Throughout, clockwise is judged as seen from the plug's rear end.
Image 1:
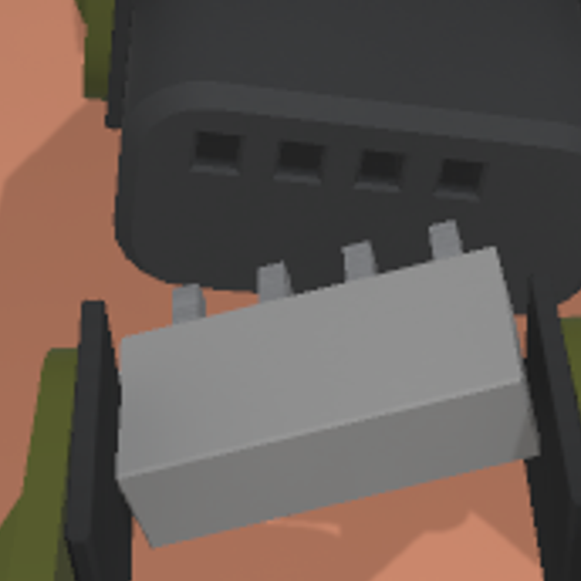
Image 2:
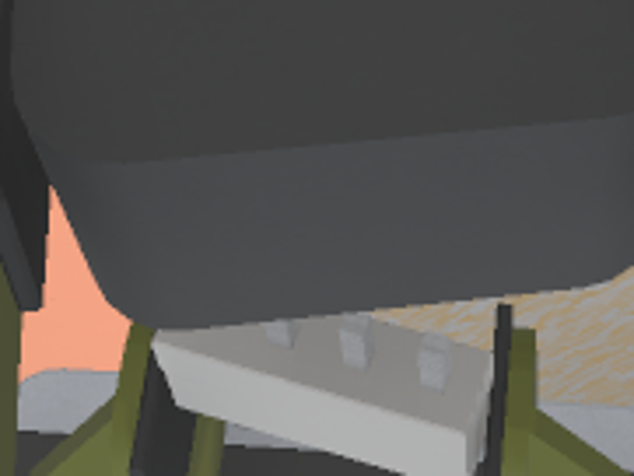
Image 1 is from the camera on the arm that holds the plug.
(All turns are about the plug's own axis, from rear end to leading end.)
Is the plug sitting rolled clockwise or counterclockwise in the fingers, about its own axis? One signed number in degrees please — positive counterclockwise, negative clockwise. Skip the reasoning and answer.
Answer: 13

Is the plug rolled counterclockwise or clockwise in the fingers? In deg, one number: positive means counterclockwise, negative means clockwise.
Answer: 13

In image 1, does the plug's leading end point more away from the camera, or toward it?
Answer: Away
